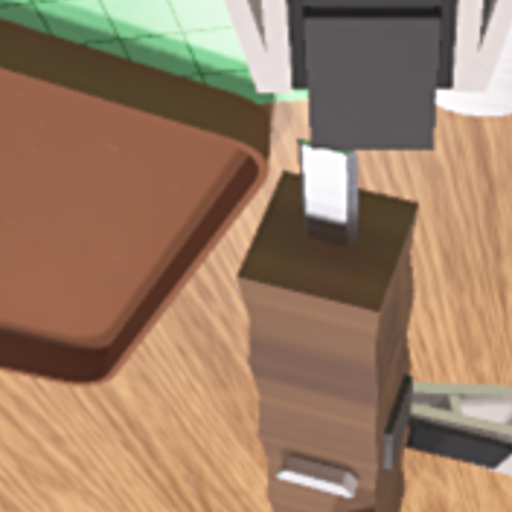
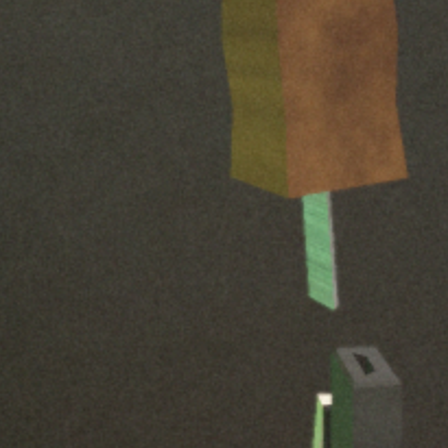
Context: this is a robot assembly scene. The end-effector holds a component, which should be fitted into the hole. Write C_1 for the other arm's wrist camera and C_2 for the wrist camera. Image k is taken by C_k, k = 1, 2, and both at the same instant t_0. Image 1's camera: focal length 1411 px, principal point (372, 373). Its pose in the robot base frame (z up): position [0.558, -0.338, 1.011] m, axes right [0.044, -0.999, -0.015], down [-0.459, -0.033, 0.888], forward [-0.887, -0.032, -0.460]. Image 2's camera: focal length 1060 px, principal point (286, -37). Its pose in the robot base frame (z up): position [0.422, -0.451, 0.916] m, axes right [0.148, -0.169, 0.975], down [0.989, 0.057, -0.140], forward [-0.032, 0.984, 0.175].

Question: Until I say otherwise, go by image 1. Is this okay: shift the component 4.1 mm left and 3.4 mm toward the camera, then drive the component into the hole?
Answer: Not yet. That move goes the wrong way. Swing the component's tail end 4° toward the camera, pivoting on its tip. Roll it 17° clockwise, as seen from its tail end. Move the component 4.1 mm right and 3.4 mm toward the camera. Then slide it straight in.
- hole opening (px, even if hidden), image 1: (372, 132)
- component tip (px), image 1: (325, 147)
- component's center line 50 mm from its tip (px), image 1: (336, 422)
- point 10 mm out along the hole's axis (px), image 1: (372, 211)
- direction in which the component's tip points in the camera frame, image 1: [0.00, -0.52, -0.85]
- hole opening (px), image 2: (364, 363)
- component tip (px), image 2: (325, 302)
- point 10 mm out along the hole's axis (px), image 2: (364, 267)
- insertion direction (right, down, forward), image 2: [0.00, 1.00, -0.01]
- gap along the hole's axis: 5.2 mm
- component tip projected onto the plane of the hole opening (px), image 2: (325, 351)
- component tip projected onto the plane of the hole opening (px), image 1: (323, 105)
